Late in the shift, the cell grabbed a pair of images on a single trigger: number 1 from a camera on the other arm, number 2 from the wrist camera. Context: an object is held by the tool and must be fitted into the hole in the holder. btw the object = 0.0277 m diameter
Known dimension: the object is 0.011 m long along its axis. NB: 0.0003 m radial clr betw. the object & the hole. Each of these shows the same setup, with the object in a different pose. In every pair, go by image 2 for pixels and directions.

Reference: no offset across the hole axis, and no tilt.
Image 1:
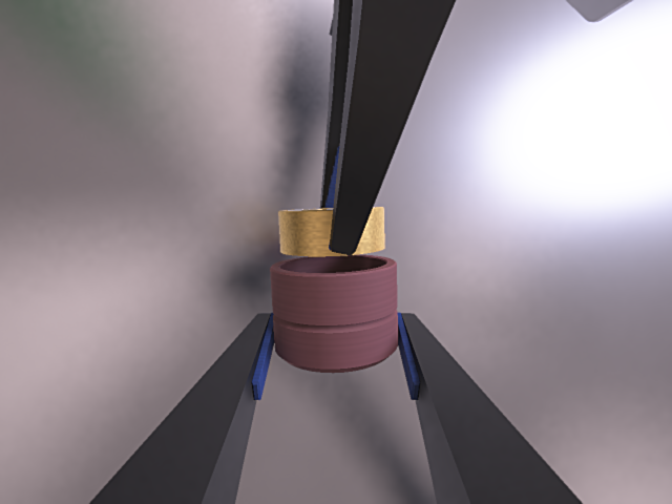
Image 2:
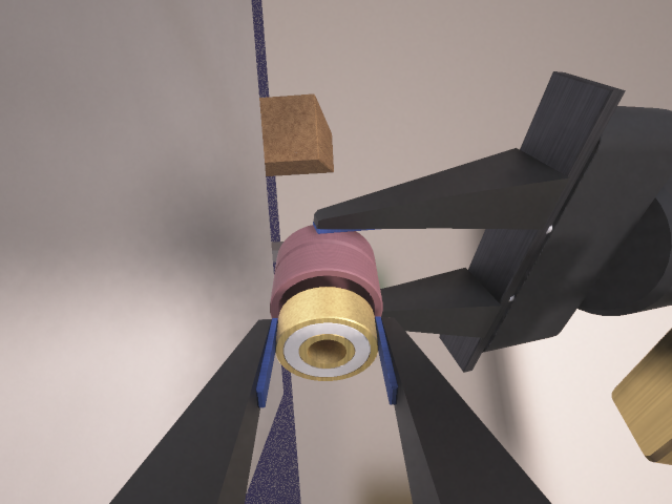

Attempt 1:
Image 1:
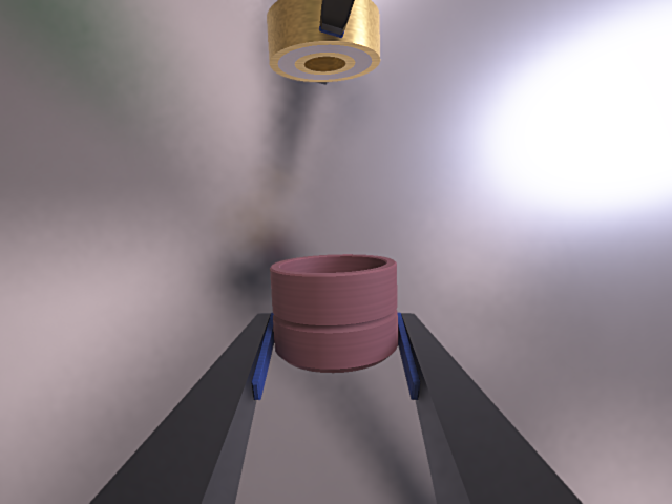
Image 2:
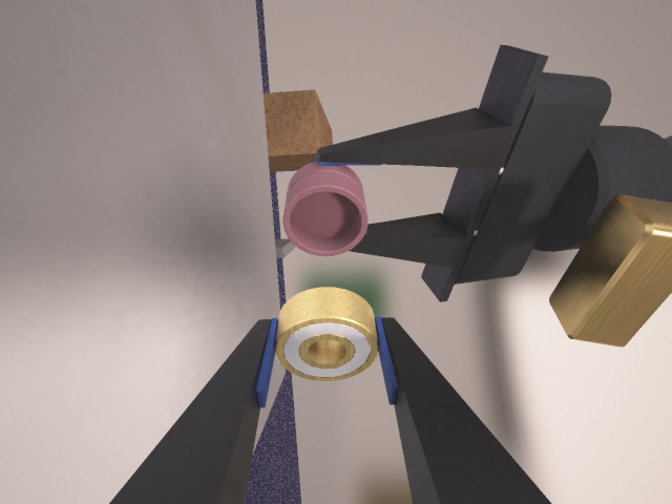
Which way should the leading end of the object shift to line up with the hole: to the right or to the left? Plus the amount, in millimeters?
0.0 mm
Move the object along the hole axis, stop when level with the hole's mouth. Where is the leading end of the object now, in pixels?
[325, 224]
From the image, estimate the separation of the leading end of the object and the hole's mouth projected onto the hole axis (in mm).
50.5 mm

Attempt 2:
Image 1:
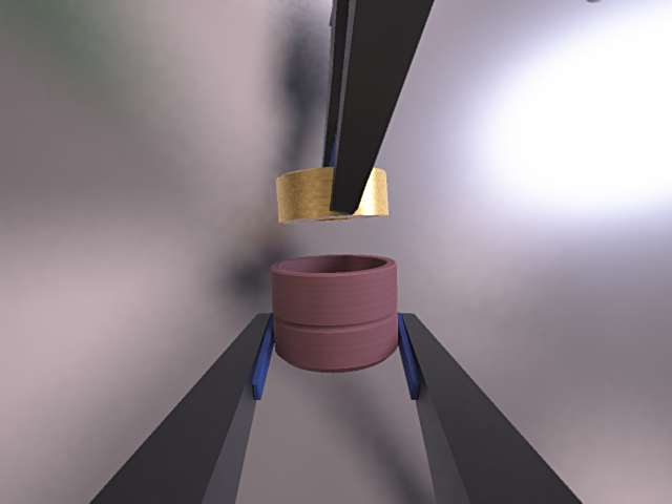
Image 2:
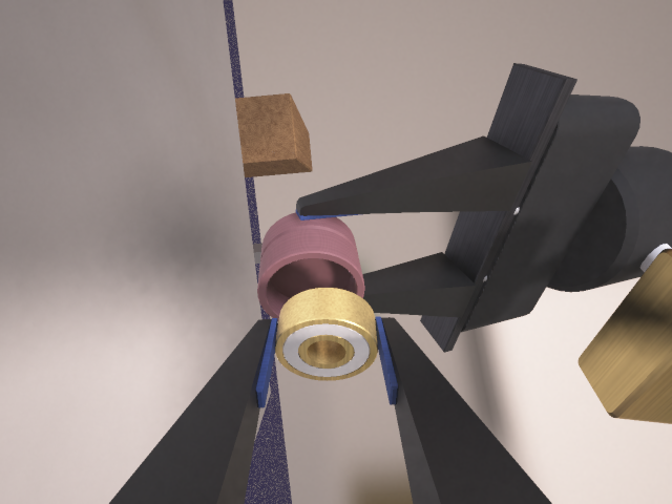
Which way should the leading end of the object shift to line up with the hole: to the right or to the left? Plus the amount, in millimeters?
Left, 4.0 mm
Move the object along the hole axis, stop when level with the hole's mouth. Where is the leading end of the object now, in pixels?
[324, 293]
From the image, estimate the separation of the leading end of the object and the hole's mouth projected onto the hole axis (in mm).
11.8 mm

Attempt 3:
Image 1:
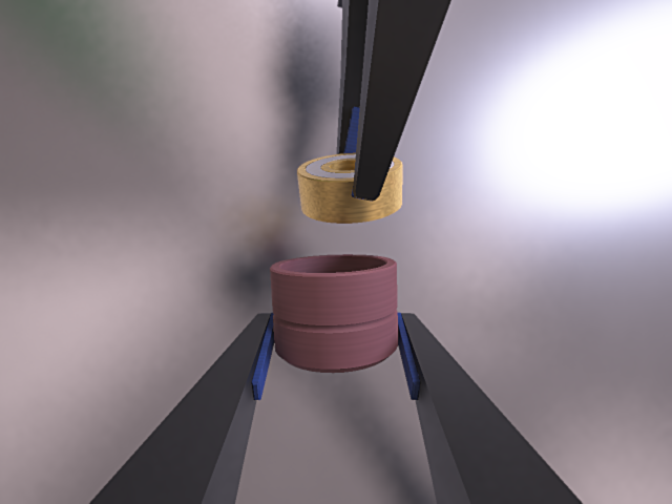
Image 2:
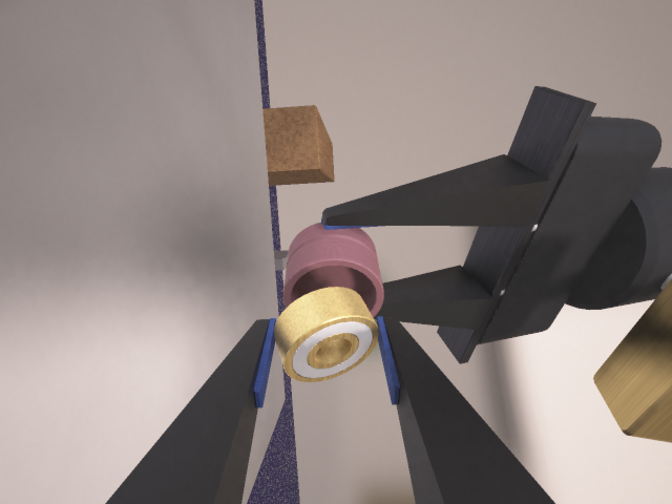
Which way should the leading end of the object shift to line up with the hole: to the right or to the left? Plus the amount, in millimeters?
Right, 4.2 mm
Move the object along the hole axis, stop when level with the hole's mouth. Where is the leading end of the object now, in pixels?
[320, 285]
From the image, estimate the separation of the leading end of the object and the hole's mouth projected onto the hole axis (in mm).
15.6 mm

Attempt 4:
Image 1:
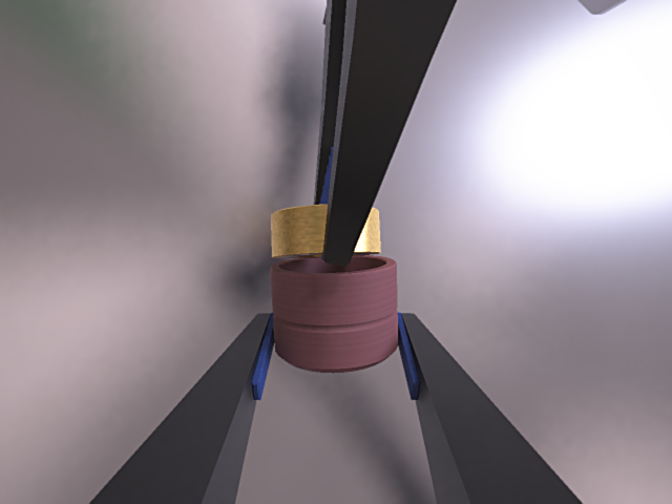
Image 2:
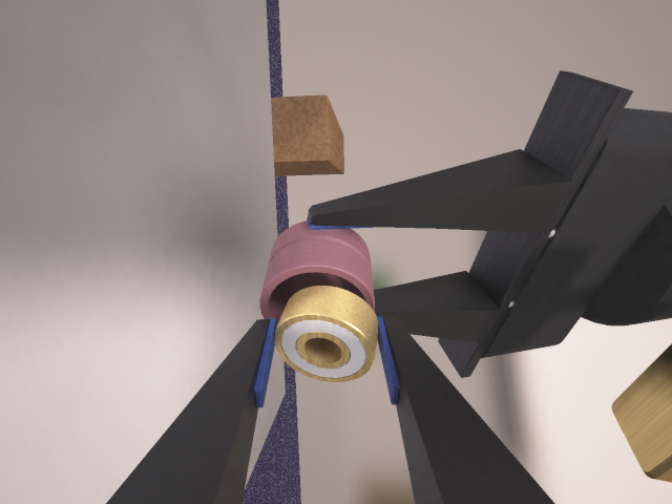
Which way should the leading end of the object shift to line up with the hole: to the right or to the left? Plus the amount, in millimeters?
Left, 4.1 mm
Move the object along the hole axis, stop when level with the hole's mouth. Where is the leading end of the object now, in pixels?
[331, 314]
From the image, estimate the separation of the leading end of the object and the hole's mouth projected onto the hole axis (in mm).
2.7 mm

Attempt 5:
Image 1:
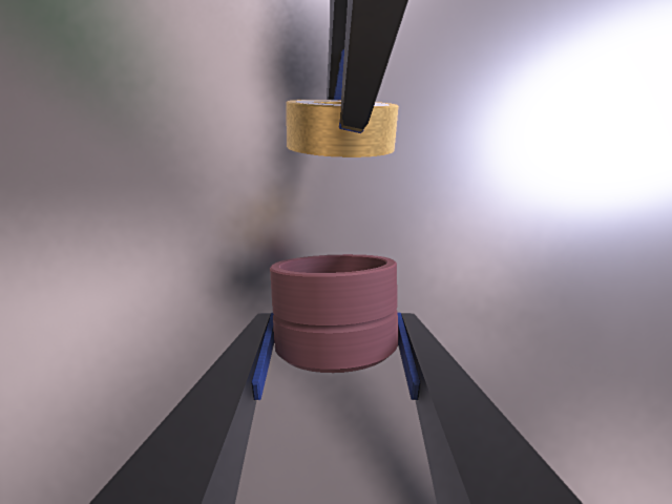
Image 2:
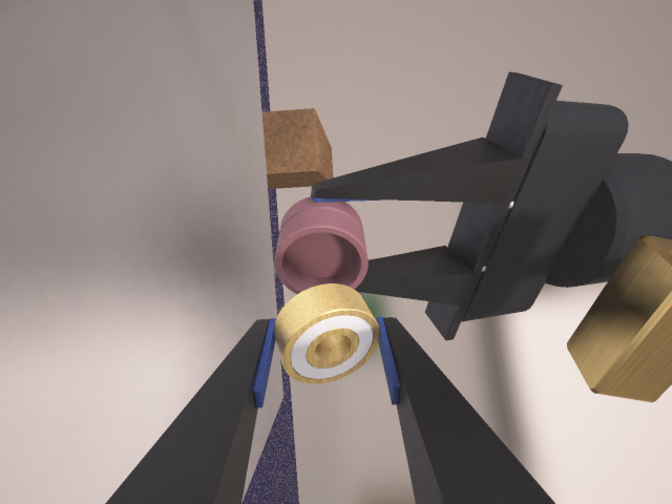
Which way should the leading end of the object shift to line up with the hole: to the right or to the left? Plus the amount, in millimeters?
Right, 0.1 mm
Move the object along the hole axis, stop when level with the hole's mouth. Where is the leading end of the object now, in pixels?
[321, 259]
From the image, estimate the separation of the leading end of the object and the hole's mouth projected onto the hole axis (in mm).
30.1 mm
